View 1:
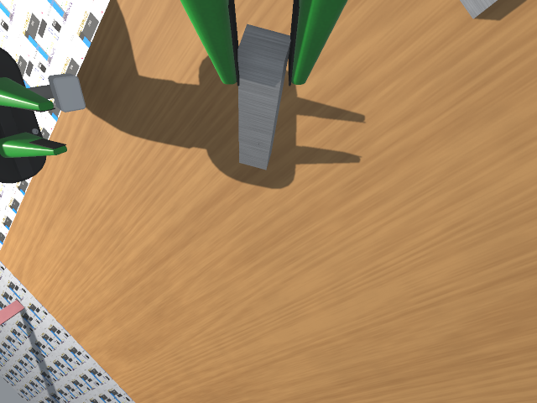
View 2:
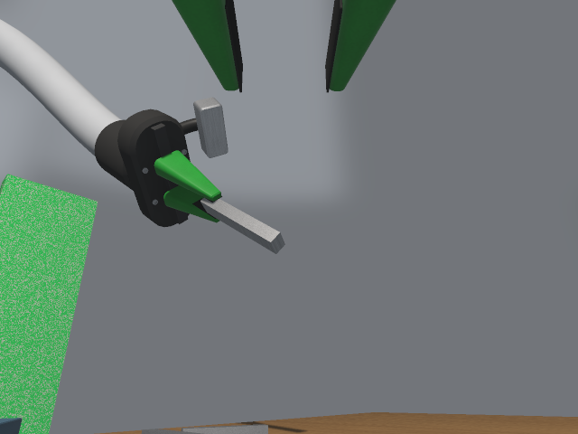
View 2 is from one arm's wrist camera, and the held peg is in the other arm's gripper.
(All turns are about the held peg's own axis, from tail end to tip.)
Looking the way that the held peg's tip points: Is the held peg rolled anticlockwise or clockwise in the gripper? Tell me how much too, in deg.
clockwise, 15 degrees

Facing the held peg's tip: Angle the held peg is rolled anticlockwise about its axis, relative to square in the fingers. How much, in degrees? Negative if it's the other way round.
+15

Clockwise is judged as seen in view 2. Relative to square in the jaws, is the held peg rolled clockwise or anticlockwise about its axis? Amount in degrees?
anticlockwise, 15 degrees

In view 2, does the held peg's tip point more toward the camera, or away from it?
toward
